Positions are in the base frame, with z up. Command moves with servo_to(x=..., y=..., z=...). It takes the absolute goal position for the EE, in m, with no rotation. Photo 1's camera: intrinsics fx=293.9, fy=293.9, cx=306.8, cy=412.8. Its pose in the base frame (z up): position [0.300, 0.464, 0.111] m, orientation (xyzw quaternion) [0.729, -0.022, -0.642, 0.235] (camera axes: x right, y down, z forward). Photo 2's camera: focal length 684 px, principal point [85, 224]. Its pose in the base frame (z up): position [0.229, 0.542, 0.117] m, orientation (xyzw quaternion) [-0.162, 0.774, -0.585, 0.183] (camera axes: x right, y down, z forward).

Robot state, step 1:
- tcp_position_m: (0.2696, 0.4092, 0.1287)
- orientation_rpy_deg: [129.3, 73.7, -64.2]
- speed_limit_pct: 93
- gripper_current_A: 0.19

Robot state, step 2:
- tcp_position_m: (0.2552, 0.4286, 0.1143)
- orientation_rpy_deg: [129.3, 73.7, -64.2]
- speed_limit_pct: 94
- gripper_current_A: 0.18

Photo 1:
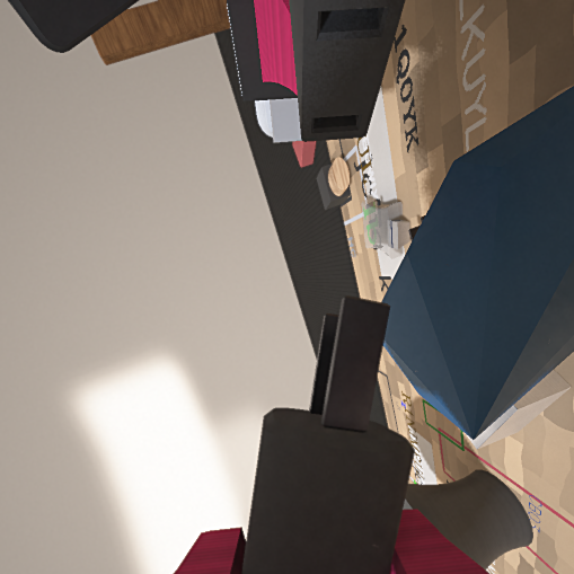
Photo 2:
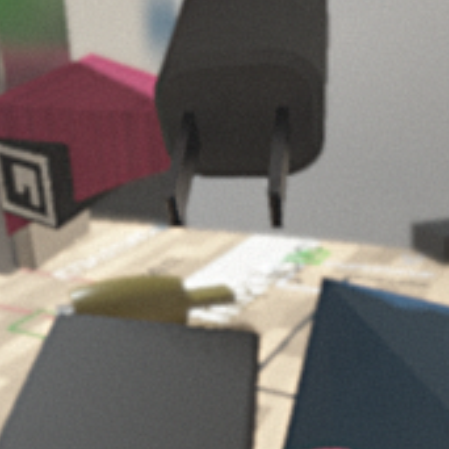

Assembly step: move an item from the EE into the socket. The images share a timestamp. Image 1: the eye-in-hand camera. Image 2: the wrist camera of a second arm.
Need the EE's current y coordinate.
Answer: 0.4286 m
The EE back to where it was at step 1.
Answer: servo_to(x=0.2696, y=0.4092, z=0.1287)
